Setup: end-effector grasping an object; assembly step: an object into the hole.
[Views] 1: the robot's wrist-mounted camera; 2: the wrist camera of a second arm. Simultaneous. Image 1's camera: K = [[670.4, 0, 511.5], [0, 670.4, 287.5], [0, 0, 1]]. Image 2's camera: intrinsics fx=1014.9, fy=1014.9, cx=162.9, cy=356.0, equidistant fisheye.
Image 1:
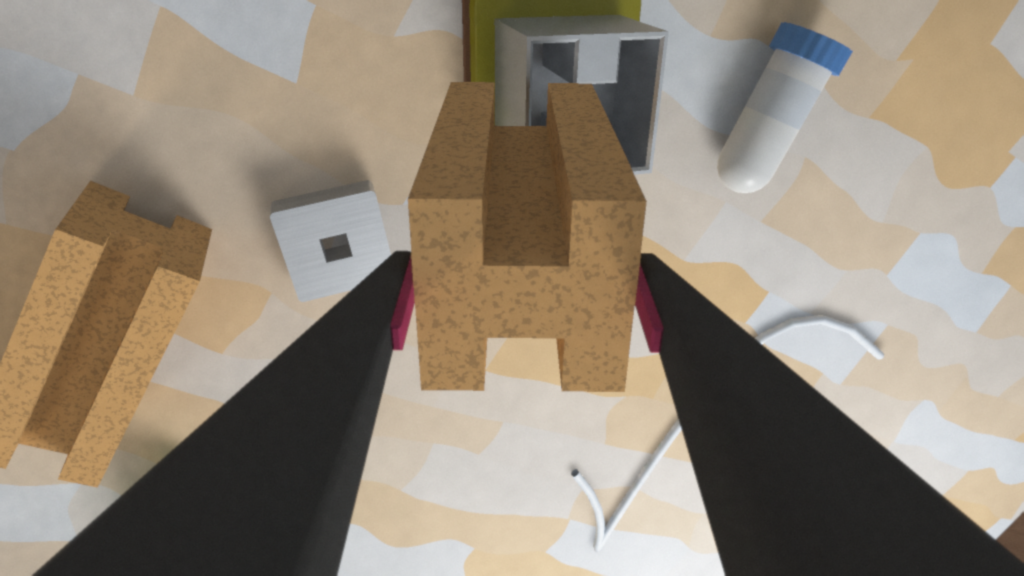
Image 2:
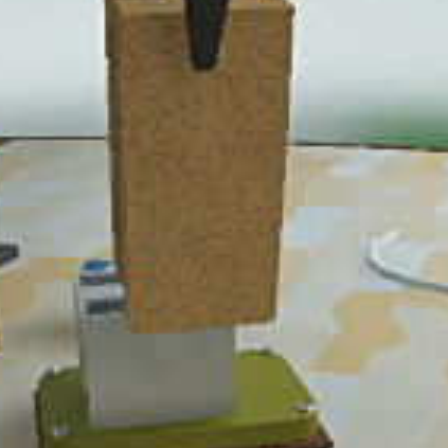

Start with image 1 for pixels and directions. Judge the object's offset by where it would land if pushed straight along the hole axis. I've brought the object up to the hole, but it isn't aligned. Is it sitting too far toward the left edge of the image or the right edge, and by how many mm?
The left edge, 27.1 mm
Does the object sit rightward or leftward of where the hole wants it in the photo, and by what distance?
Leftward, 27.1 mm
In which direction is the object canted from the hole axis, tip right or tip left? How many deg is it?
Right, 16 degrees
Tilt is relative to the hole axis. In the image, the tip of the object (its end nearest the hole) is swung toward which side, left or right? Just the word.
right
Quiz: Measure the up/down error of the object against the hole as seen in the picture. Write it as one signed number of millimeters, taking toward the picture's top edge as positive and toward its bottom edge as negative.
-8.8 mm
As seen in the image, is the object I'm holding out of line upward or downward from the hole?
downward
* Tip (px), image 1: [520, 151]
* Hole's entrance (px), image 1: [594, 110]
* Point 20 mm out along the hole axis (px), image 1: [619, 127]
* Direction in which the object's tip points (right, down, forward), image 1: [0.00, -0.49, 0.87]
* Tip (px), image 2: [190, 288]
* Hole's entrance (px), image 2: [148, 287]
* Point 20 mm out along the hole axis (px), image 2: [145, 227]
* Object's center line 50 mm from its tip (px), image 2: [192, 136]
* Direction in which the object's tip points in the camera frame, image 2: [0.01, 0.79, 0.61]
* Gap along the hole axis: 7.3 mm
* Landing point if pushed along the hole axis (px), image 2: [191, 311]
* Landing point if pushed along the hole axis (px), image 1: [513, 144]
